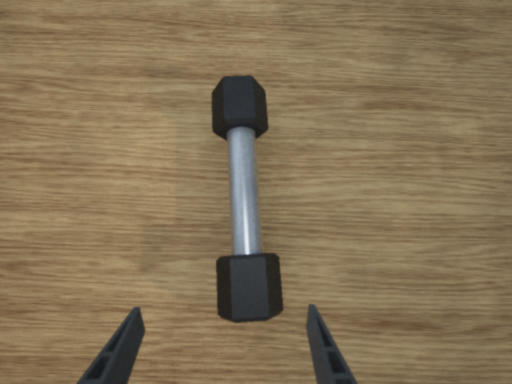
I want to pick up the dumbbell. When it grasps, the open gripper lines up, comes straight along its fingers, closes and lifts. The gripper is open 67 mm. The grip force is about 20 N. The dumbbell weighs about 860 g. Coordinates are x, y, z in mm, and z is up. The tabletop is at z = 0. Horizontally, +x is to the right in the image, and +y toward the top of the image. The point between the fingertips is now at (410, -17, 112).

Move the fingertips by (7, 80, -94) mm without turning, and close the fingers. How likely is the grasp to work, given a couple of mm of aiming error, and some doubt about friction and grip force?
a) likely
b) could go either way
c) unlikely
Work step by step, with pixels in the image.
Open fingertips: (204, 188) and (287, 188)
Their height above the table: 19 mm
Way in: clear.
The fingers overlap it by 24 mm from their tips.
Width at the pads: 24 mm
Once gripped, the pads press on it head-on.
Weight: about 860 g
Center of mass: (243, 190)
The pads can hold that.
Answer: a
